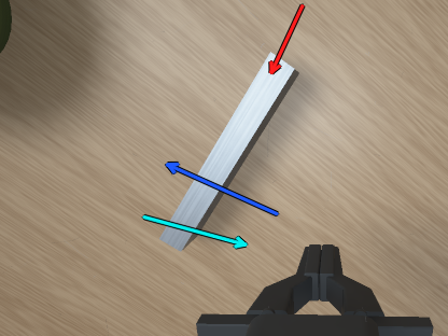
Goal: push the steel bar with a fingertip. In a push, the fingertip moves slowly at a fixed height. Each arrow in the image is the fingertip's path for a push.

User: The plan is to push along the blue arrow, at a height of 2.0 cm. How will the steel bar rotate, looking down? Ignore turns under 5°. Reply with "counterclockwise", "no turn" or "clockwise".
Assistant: clockwise

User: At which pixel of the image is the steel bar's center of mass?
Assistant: [229, 156]

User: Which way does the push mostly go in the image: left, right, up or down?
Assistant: left

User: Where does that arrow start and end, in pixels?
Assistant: From [276, 213] to [167, 164]
